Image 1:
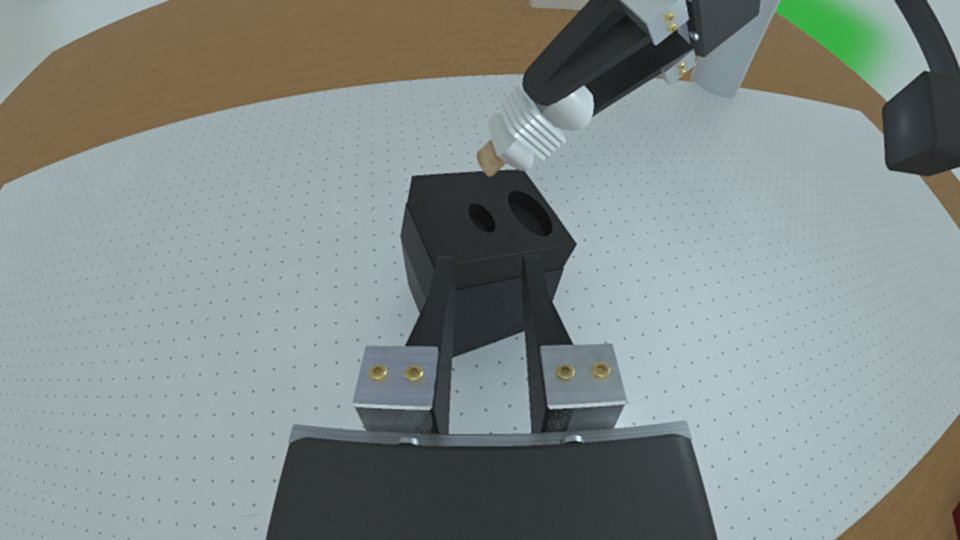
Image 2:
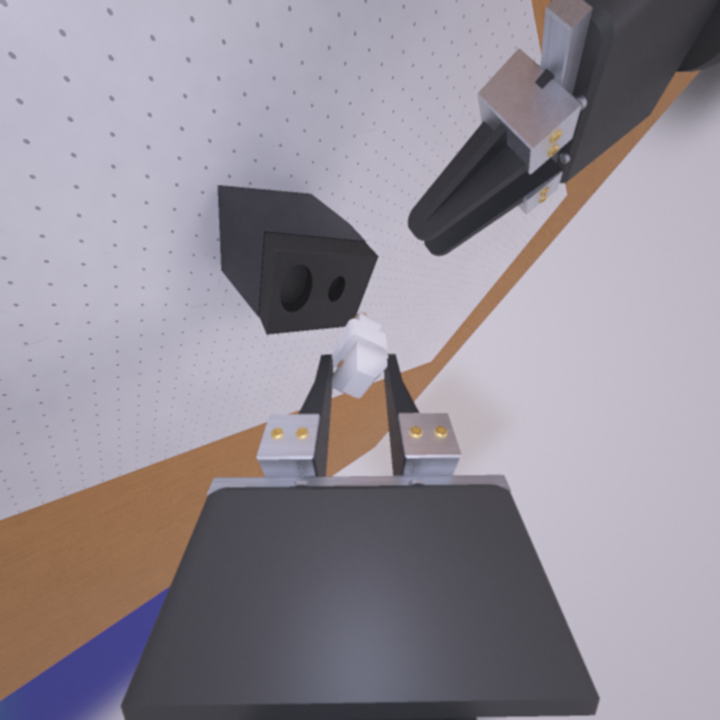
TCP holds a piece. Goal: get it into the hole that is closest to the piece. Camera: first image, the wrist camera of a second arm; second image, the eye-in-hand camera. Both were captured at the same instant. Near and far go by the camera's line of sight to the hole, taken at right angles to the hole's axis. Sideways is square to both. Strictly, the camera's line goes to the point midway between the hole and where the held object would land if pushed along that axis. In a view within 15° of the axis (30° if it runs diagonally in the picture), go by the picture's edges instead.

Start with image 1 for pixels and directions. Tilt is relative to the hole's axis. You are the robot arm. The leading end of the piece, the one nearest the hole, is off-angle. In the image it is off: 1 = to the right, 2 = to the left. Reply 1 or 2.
2
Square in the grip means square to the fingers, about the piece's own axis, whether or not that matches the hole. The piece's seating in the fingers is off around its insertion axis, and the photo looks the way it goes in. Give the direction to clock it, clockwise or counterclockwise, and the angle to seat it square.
counterclockwise, 30°
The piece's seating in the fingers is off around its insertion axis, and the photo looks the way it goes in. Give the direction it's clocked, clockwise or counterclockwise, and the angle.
clockwise, 30°
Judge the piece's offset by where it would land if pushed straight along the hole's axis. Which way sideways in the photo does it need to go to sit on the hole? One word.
right
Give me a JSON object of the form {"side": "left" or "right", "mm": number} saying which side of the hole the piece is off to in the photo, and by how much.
{"side": "left", "mm": 7}
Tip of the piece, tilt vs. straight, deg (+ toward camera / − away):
13°
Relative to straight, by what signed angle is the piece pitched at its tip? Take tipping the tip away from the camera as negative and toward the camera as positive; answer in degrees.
+13°
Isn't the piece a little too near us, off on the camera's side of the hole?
No
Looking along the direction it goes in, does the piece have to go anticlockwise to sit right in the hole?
Yes
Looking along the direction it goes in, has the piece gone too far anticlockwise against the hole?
No
